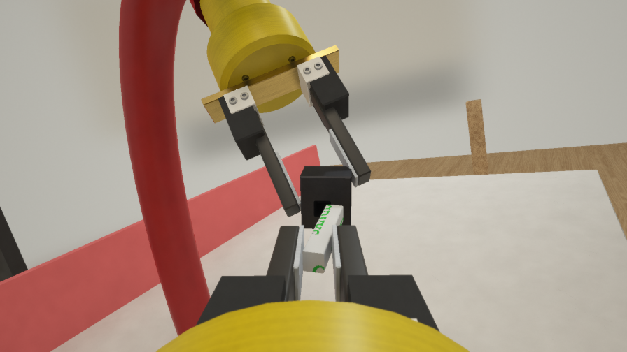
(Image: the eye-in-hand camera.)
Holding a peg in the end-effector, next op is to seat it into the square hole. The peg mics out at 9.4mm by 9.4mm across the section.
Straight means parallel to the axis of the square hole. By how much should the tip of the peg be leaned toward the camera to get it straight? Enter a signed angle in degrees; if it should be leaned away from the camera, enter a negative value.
-4°

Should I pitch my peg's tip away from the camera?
Yes.

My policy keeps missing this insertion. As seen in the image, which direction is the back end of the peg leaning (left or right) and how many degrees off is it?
Left, 8 degrees

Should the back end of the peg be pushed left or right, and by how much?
Right, 8°

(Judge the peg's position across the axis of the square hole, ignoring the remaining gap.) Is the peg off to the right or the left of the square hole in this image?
The right

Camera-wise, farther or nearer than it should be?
Nearer

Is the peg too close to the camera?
Yes.
